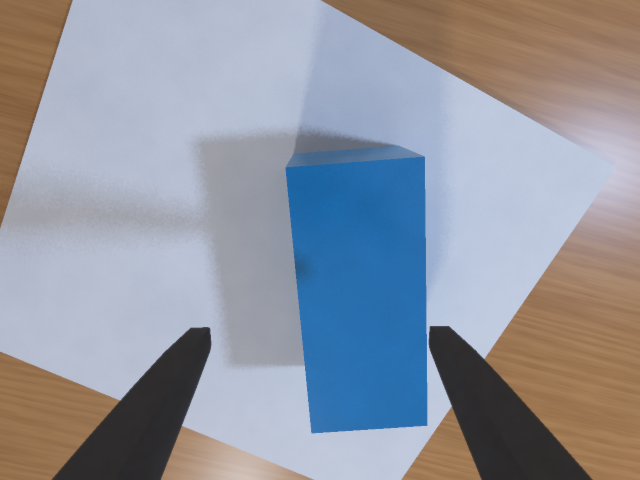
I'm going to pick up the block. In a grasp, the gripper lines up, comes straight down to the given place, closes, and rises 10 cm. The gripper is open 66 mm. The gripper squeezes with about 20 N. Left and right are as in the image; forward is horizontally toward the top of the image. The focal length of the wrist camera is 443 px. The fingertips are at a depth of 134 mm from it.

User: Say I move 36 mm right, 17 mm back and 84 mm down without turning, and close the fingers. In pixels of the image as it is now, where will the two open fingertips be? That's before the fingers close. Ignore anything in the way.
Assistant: (324, 284) and (457, 283)

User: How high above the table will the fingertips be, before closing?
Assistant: 18 mm

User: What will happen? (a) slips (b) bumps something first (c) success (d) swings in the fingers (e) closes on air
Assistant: b
